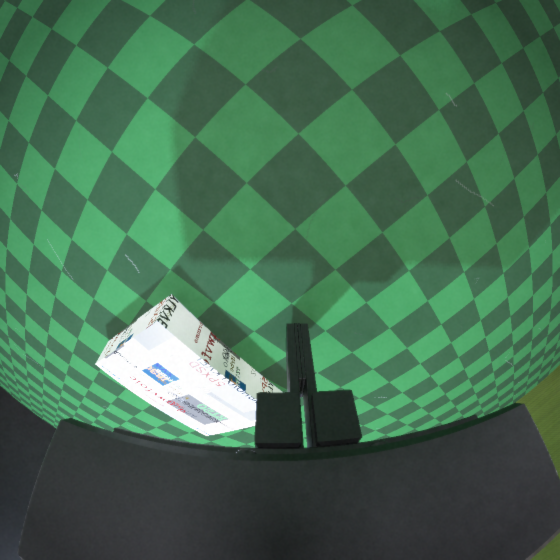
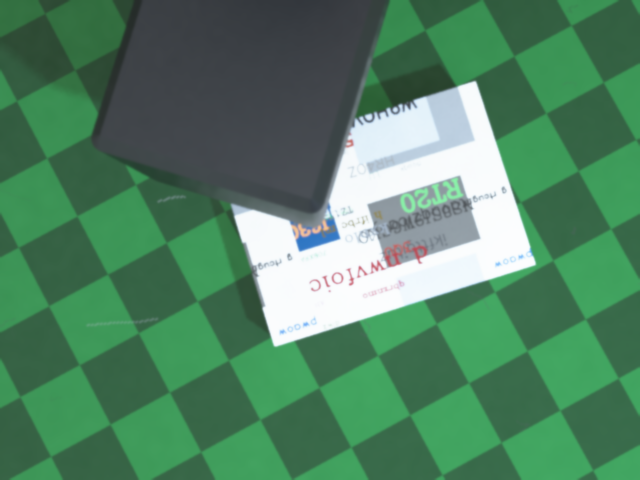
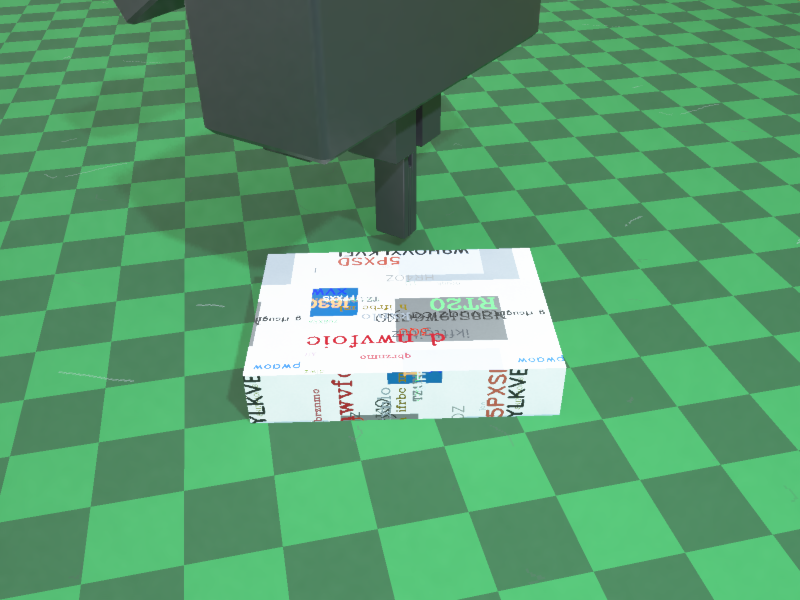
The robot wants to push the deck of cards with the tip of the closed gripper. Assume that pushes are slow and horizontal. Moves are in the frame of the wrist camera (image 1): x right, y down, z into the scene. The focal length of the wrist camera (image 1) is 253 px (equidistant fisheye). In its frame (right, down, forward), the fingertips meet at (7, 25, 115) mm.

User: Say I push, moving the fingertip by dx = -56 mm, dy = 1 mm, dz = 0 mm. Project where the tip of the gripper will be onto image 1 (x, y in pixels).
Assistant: (180, 332)

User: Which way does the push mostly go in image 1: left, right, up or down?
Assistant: left

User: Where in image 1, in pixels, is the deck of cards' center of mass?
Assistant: (190, 383)

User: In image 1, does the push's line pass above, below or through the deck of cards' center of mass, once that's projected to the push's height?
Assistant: Above it

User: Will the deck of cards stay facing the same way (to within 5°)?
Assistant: No
